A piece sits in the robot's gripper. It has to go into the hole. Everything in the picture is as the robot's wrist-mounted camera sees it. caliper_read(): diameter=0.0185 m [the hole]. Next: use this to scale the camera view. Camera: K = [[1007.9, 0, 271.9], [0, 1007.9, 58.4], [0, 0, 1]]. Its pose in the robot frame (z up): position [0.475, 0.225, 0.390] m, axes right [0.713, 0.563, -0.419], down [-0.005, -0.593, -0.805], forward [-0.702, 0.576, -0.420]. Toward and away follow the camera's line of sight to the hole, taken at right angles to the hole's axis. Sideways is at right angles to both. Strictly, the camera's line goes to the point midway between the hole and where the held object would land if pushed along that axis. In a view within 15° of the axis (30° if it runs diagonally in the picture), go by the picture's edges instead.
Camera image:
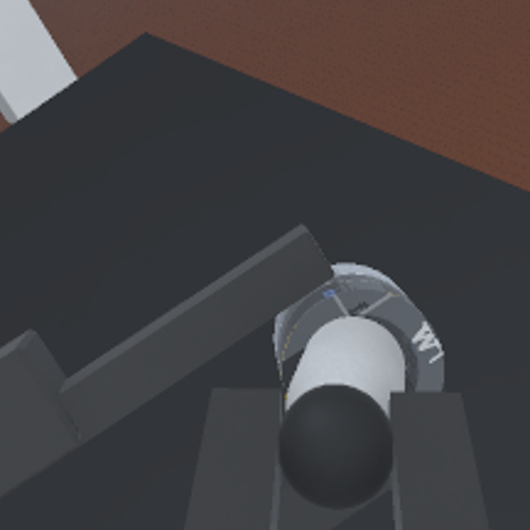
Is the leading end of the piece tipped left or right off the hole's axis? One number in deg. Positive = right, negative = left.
+10

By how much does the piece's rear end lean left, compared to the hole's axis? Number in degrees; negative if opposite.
+10

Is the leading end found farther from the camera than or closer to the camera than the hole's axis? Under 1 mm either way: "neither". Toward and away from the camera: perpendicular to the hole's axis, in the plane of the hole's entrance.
Closer

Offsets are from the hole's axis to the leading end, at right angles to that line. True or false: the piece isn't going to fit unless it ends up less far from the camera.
False

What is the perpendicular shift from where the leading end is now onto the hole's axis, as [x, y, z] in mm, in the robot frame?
[1.2, 0.4, -1.7]

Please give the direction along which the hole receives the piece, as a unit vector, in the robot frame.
[-0.74, 0.53, -0.42]

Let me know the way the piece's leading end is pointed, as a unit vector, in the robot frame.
[-0.59, 0.63, -0.50]

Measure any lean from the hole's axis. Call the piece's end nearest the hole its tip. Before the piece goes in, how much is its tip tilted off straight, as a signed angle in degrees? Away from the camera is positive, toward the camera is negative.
+6°

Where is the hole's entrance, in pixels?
(363, 371)

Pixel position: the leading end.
(353, 367)

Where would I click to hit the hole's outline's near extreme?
(339, 321)

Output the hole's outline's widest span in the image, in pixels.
113 px

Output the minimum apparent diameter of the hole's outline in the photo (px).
110 px

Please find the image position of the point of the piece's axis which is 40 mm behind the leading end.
(334, 454)

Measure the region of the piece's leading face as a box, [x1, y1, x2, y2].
[306, 319, 402, 416]

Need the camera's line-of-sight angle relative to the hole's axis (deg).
18°

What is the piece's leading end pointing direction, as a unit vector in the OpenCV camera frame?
[0.14, 0.04, 0.99]

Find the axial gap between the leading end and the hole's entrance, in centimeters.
0.17 cm

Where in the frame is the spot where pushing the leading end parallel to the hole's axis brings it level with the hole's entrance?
(352, 364)
